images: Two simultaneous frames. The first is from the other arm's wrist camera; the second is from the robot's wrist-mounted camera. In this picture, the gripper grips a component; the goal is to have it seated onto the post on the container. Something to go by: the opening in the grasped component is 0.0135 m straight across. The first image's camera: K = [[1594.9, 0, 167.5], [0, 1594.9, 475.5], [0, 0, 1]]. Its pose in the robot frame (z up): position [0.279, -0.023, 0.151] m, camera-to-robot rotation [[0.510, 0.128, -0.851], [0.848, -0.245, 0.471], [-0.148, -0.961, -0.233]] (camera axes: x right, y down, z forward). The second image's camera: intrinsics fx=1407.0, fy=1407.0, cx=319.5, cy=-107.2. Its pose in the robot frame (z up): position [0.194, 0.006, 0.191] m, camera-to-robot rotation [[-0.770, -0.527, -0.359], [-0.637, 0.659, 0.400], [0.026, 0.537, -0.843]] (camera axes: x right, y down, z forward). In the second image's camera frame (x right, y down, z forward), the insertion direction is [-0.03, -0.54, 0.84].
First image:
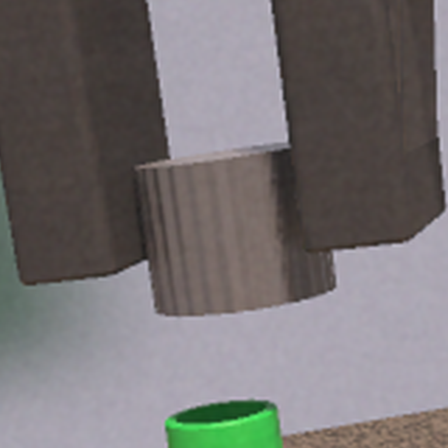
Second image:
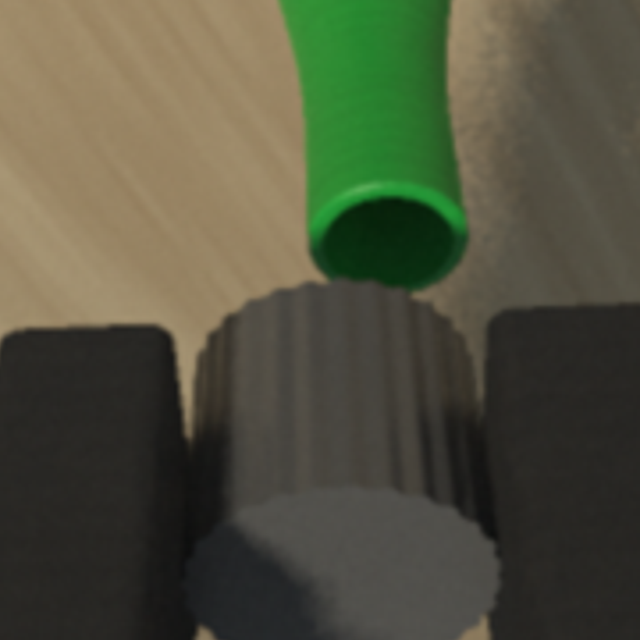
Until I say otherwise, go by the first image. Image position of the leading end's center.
(245, 298)
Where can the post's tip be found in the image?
(220, 412)
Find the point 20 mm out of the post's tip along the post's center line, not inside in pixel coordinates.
(193, 221)
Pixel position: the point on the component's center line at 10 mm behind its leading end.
(232, 200)
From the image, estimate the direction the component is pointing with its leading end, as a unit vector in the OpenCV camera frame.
[0.15, 0.96, 0.23]
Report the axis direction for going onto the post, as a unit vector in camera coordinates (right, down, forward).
[0.15, 0.96, 0.23]
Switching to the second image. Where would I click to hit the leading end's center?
(333, 376)
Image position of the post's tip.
(388, 244)
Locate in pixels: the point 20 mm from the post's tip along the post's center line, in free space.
(410, 487)
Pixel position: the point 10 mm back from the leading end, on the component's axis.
(339, 513)
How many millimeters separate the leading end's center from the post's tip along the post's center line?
12 mm
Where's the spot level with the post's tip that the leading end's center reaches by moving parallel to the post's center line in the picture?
(328, 245)
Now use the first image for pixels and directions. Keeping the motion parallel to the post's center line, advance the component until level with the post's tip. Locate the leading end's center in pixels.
(261, 409)
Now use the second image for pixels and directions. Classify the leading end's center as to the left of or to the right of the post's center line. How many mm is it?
4 mm left
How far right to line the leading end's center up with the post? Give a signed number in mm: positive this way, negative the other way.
4
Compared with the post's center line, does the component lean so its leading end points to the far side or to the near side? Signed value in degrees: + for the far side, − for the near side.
0
